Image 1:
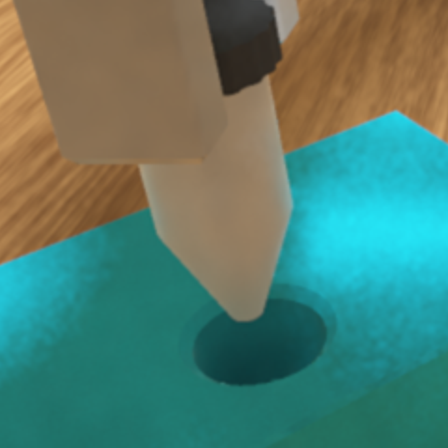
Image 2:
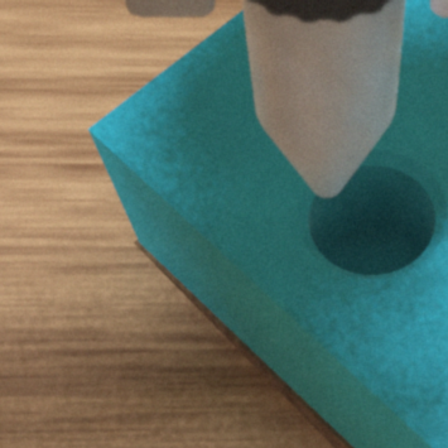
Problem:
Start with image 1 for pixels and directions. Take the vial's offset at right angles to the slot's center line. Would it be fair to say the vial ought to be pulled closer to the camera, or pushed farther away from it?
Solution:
pushed

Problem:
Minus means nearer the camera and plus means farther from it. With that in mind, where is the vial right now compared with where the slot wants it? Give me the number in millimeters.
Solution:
-7.9 mm

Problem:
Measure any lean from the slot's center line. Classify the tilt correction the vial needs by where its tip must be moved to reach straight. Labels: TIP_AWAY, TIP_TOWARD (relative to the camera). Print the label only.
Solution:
TIP_AWAY

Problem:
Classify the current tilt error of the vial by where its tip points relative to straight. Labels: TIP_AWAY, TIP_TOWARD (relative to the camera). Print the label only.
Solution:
TIP_TOWARD

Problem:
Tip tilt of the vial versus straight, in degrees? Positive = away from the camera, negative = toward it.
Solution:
-2.3°

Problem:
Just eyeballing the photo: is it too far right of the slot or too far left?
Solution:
It's too far left.

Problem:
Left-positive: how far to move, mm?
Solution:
-1.1 mm

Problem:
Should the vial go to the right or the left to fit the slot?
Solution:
It should go to the right.
